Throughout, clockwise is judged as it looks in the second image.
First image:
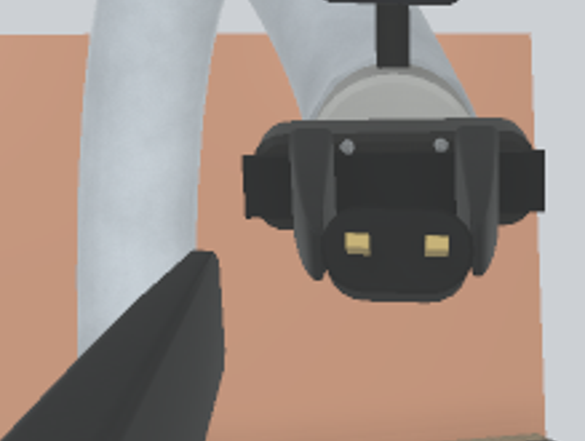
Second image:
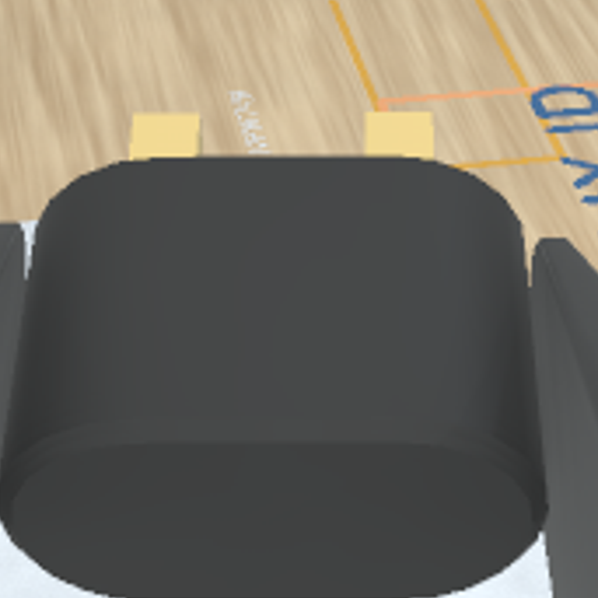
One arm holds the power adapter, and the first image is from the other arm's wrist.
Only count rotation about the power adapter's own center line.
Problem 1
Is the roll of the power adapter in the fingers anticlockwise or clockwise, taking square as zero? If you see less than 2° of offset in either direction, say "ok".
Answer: Anticlockwise
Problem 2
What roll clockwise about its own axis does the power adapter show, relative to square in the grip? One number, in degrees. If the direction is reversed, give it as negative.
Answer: -3
